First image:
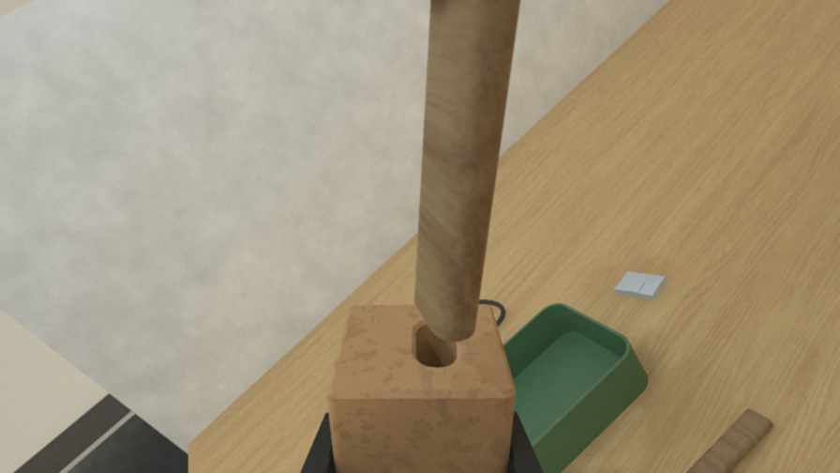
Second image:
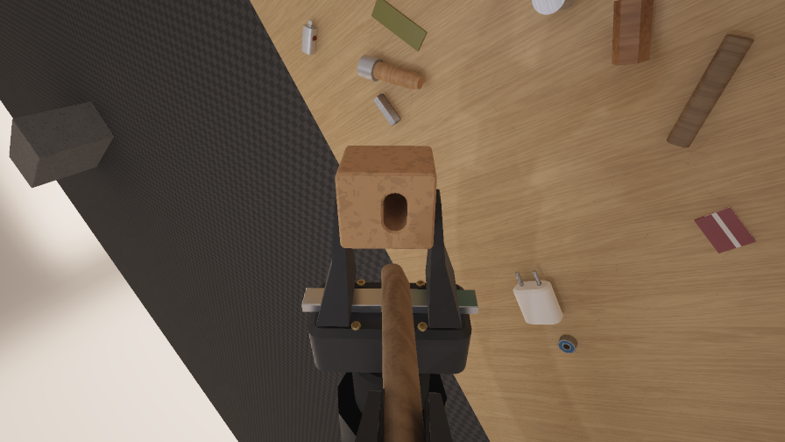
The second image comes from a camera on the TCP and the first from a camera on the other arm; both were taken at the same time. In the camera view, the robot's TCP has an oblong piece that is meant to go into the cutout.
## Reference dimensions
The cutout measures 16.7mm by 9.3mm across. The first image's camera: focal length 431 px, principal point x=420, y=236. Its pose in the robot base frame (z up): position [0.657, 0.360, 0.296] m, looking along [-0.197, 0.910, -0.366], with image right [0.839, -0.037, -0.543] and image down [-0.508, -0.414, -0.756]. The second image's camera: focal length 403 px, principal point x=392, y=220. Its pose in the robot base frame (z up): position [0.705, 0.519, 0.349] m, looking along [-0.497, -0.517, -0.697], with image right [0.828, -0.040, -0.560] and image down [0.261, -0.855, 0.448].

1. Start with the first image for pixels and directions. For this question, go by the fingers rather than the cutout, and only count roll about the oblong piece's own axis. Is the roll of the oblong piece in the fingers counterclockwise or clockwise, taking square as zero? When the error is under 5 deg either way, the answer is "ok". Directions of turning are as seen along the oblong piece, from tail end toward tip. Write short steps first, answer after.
Across its tip, its midline runs from x=426, y=319 to x=459, y=313
Square in the fingers, that would run from x=424, y=315 to x=461, y=317
So it's rolled about 21° counterclockwise
So: Counterclockwise
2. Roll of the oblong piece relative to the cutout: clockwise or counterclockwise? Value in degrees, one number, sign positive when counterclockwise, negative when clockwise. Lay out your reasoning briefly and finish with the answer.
Across its tip, its midline runs from x=426, y=319 to x=459, y=313
Matched to the cutout, that would run from x=424, y=315 to x=461, y=317
So it's rolled about 21° counterclockwise
So: 21
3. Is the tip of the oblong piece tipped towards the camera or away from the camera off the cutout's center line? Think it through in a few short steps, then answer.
If it were straight, the oblong piece would be seen about 56° from end-on
It's seen about 53° from end-on
Its tail end leans 56 - 53 = 3° towards the camera, so its tip points away from the camera
So: Away
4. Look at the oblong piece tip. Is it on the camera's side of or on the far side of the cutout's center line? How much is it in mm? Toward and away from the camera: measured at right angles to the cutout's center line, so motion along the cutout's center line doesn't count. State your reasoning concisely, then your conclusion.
The first image: tip at x=443, y=316, cutout at x=435, y=340
The second image: tip at x=395, y=277, cutout at x=395, y=213
Let g be the gap along the axis, d the offset away from the first image's camera, and s the offset to the right in the first image
s ≈ 1.4 mm
In the first image it looks 4.2 mm out along the axis: 0.8 g + 0.6 d - 0.01 s = 4.2
In the second image it looks 23.5 mm out along the axis: 0.48 g - 0.88 d + 0.01 s = 23.5
Solving: g = 17.9 mm, d = -16.9 mm
So: Camera's side, 16.9 mm
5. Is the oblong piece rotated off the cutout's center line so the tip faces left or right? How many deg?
Left, 3 deg
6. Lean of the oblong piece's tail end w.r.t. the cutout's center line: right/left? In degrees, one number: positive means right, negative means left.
3
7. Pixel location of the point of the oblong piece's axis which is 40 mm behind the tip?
x=465, y=79
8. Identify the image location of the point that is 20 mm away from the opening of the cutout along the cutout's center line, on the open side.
x=436, y=263
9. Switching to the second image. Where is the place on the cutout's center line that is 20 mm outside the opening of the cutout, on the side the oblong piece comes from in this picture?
x=394, y=241
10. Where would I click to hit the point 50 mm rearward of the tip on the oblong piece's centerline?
x=402, y=404
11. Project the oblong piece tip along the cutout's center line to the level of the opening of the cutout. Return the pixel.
x=396, y=250
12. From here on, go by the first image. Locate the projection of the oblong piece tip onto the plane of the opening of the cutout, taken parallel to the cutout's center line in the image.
x=441, y=394
